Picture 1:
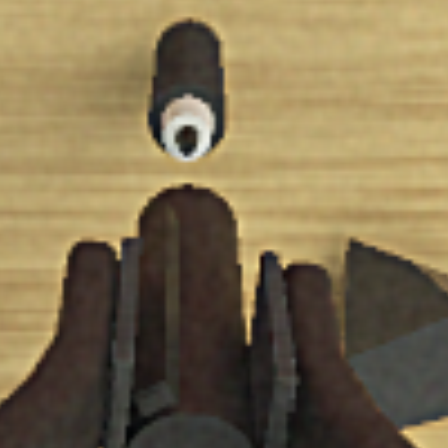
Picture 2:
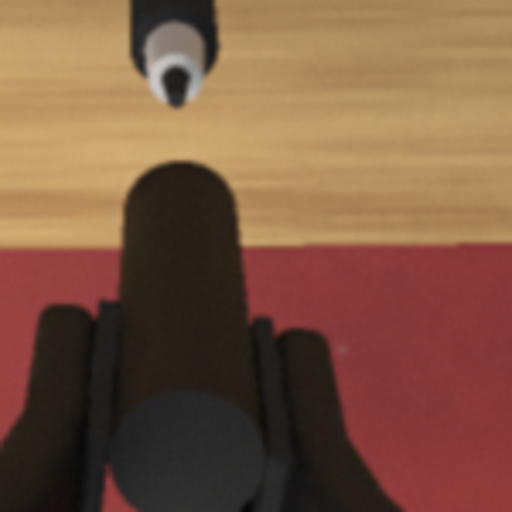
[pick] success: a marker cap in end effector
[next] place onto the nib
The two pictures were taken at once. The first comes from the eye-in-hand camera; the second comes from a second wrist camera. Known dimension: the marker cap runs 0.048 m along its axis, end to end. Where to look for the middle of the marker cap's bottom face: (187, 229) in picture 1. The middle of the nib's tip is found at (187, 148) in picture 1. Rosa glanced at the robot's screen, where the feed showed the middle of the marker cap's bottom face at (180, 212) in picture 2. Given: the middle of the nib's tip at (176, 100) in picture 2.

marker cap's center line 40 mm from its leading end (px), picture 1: (189, 420)
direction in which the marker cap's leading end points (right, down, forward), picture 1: [0.00, -0.37, 0.93]
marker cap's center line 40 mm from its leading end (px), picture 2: (185, 406)
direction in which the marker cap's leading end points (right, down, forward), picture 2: [0.00, -0.37, 0.93]
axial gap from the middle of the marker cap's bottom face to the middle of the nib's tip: 30 mm
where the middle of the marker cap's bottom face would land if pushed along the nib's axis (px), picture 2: (175, 88)
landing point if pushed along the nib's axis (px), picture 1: (188, 159)
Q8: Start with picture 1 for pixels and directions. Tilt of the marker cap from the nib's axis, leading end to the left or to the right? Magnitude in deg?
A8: left, 1°
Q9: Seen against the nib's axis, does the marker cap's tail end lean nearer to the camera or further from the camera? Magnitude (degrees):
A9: further, 7°
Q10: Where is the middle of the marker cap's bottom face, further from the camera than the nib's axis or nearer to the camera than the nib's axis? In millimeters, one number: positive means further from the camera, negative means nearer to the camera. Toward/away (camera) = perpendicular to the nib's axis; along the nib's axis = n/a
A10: +2
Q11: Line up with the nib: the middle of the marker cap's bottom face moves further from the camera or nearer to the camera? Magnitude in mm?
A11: nearer, 2 mm
